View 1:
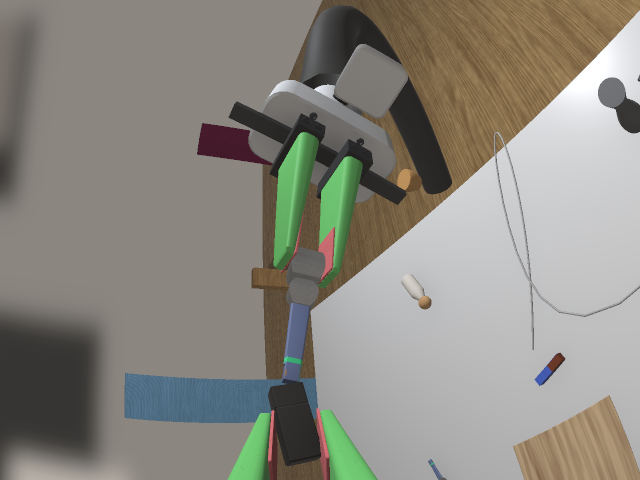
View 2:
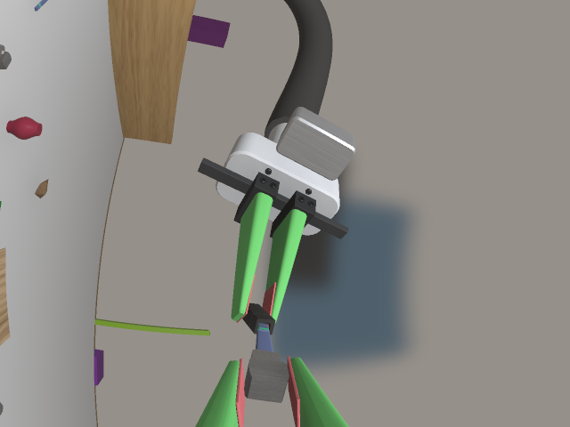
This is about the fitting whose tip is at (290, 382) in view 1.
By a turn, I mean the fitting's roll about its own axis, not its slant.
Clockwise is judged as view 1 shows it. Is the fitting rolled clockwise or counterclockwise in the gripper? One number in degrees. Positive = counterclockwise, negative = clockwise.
14
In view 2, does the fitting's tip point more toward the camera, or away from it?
Away
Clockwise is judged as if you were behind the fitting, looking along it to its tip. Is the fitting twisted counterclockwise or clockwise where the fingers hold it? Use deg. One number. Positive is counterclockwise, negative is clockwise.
-14
